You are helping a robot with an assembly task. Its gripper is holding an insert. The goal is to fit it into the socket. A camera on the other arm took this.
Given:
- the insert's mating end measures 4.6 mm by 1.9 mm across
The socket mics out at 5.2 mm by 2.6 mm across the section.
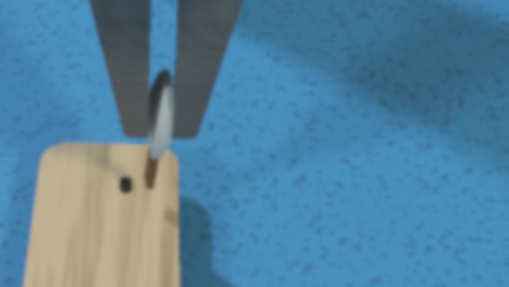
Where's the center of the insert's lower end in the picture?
(148, 182)
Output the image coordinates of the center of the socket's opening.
(125, 184)
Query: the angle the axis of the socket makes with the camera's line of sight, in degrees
47°
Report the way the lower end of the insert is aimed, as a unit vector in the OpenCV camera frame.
[-0.13, 0.62, 0.78]
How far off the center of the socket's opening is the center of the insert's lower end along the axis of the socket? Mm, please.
6.0 mm
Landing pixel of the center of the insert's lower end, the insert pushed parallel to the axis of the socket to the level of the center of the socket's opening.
(148, 202)
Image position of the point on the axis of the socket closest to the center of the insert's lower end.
(125, 164)
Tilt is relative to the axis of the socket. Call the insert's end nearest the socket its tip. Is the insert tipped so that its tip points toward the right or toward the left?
Its tip points toward the left.
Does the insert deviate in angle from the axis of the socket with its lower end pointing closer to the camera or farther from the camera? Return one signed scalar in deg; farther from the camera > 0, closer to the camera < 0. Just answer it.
+9
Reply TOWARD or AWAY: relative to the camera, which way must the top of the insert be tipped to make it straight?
AWAY
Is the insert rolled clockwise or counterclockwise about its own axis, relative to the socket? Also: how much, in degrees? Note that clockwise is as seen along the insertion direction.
Can't tell exactly from this view: probably between 13° clockwise and 21° counterclockwise. A closer look or another angle would help.
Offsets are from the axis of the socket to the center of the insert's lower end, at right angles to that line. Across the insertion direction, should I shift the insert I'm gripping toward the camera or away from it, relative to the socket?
I should shift it away from the camera.
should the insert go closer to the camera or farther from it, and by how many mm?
farther from the camera, 5.5 mm
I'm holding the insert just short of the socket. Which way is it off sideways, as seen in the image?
Right.
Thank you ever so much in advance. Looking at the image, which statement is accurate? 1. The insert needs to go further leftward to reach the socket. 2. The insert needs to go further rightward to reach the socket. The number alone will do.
1
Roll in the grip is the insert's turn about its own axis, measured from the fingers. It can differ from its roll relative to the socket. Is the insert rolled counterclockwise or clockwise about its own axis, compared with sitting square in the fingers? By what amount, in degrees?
Can't tell exactly from this view: probably between 10° clockwise and 24° counterclockwise. I'd look again from closer, or from another side.
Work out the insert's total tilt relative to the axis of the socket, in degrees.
11°
